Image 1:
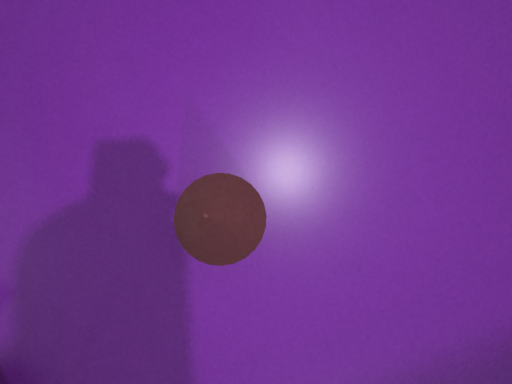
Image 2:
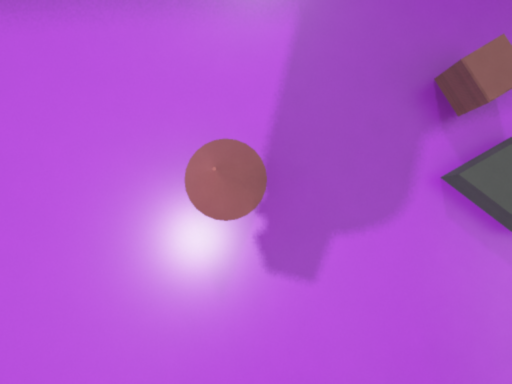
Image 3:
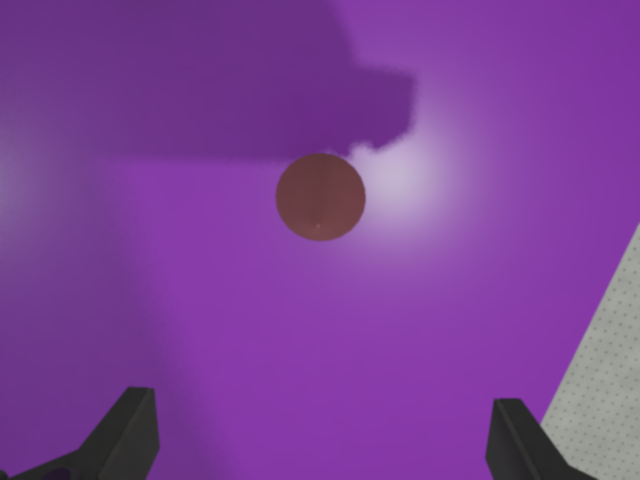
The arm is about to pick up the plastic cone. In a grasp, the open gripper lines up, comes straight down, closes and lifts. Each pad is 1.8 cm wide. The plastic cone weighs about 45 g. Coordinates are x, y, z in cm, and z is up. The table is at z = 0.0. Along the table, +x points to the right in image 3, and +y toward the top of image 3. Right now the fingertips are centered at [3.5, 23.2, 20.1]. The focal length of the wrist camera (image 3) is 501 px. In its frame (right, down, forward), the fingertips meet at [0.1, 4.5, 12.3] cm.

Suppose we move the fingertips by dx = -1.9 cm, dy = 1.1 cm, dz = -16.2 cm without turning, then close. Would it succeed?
Yes.

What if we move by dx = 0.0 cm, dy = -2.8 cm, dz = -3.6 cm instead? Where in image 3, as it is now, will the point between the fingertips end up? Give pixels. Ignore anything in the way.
[324, 423]

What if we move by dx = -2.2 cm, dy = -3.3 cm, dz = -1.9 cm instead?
[250, 470]
